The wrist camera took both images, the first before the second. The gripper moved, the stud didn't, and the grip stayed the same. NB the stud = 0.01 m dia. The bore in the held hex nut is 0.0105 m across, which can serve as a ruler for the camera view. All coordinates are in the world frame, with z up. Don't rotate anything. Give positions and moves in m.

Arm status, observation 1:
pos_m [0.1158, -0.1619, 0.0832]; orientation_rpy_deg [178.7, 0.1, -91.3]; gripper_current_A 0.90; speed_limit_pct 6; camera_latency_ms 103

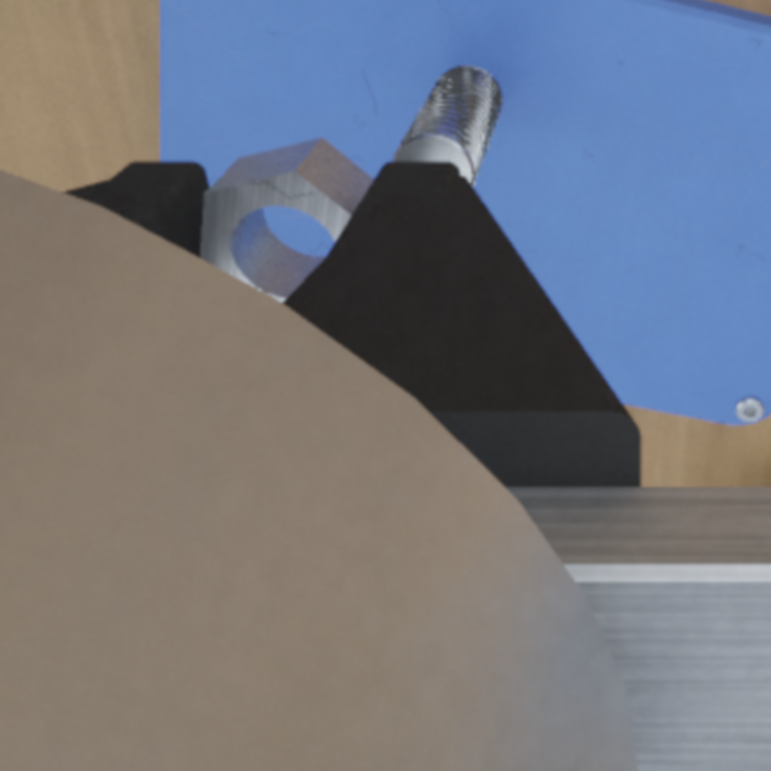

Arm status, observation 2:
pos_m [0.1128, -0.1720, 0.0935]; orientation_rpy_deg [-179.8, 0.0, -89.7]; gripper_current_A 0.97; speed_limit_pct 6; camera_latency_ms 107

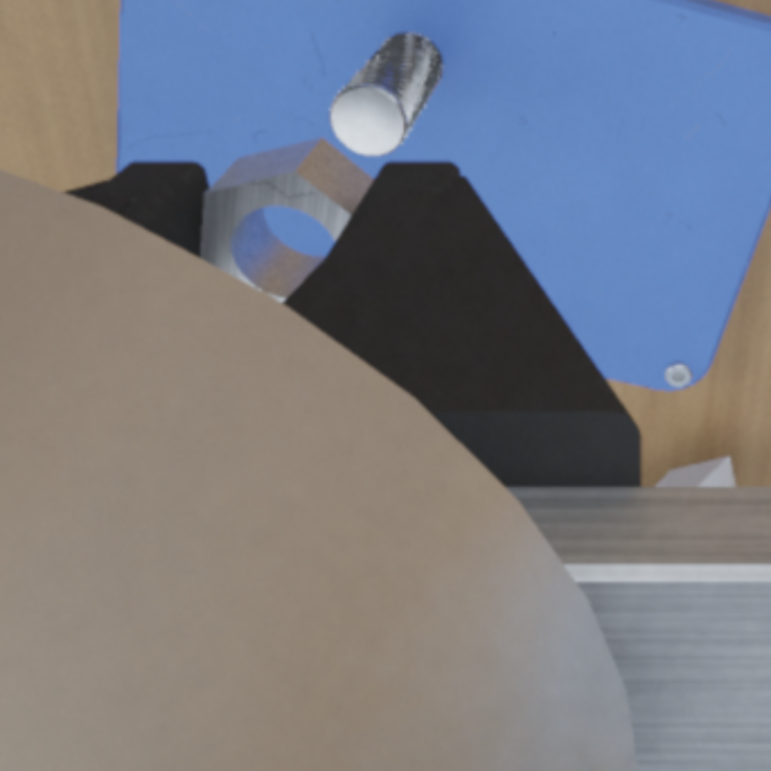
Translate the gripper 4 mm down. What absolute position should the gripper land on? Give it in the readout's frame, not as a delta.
[0.1128, -0.1720, 0.0895]
